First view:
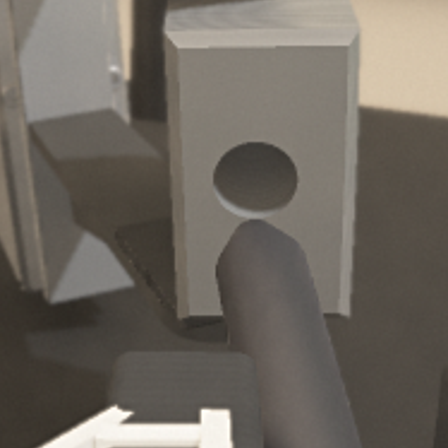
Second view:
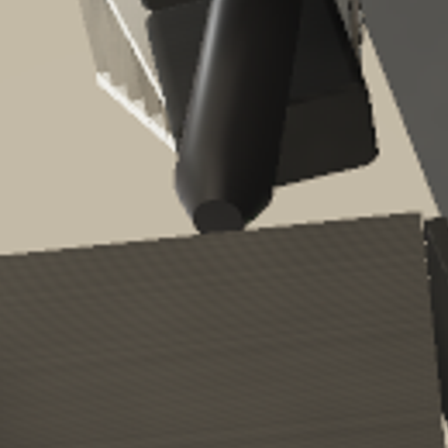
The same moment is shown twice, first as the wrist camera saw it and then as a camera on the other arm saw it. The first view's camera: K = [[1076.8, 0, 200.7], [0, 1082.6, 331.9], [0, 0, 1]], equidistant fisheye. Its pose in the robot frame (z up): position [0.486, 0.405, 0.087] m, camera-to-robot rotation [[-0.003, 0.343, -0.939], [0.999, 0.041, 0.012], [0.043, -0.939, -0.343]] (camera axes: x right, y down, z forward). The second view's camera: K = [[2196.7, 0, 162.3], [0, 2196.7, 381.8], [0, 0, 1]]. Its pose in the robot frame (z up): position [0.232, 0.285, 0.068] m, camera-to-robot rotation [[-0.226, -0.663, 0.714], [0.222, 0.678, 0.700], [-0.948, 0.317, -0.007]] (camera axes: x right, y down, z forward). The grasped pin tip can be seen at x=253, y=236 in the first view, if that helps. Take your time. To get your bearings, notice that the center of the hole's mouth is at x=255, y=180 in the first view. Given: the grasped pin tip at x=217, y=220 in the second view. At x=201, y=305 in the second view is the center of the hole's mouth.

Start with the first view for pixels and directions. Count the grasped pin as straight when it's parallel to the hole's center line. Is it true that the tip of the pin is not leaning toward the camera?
No
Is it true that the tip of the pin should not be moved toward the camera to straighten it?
Yes
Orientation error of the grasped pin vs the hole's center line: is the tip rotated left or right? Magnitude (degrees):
6° left
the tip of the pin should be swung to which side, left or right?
right
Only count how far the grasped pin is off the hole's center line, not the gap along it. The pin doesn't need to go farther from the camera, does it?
No, it doesn't.
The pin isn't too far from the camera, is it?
Yes, it is.
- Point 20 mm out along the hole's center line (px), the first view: x=261, y=274
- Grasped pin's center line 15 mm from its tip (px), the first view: x=275, y=329
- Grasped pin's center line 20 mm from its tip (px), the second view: x=240, y=95
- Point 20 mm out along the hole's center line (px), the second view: x=202, y=153
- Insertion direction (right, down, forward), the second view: [-0.01, 0.72, -0.69]
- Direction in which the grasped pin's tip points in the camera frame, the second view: [-0.13, 0.65, -0.75]
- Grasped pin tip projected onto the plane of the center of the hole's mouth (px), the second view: x=217, y=300
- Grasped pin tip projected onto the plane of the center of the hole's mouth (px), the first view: x=251, y=192
